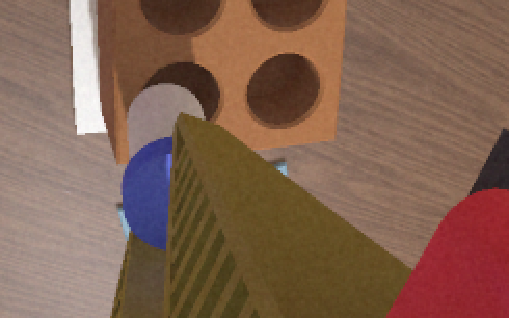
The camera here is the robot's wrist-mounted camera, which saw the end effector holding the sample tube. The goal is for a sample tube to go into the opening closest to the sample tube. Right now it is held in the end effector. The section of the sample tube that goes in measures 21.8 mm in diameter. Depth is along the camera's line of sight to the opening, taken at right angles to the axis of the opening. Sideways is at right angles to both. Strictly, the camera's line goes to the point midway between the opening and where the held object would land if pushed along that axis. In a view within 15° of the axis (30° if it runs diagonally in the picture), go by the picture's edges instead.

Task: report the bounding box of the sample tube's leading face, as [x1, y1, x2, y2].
[131, 86, 198, 148]
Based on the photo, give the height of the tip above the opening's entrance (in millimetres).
1.6
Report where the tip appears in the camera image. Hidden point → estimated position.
[165, 118]
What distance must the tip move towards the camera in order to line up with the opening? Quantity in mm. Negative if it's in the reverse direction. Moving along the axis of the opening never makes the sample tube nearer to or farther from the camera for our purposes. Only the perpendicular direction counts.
1.8
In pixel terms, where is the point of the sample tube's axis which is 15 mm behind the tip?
[168, 140]
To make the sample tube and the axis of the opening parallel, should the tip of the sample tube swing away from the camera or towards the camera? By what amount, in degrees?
6° towards
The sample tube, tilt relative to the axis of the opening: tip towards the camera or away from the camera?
Away
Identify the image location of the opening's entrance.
[181, 101]
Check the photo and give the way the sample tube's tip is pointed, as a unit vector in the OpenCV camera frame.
[-0.13, -0.24, 0.96]
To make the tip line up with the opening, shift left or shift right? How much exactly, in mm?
6.5 mm right
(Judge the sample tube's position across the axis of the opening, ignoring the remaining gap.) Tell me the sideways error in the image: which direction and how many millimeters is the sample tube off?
Left, 6.5 mm
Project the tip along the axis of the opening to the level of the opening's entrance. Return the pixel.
[164, 115]
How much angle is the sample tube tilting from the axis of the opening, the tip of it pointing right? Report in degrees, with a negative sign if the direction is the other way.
6
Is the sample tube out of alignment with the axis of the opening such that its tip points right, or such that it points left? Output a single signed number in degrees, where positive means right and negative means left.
6
